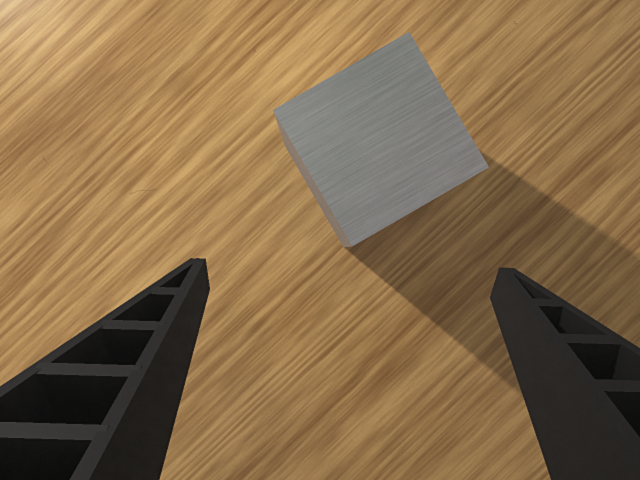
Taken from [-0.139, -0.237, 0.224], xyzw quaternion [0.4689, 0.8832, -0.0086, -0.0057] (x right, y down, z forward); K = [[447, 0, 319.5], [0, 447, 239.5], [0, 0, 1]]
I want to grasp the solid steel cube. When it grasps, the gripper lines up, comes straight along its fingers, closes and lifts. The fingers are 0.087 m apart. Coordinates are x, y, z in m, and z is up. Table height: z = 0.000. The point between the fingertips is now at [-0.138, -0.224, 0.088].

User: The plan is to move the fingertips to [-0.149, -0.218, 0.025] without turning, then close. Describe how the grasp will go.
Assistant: It slips out as the fingers close.

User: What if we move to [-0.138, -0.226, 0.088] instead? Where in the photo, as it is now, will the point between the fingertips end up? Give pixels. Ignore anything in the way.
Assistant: [347, 276]

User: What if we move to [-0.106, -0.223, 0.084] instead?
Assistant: [295, 364]

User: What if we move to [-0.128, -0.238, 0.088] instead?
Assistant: [297, 278]

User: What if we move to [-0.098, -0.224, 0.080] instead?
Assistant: [279, 379]

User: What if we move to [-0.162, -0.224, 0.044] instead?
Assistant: [377, 221]

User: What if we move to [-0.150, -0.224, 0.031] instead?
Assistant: [357, 246]
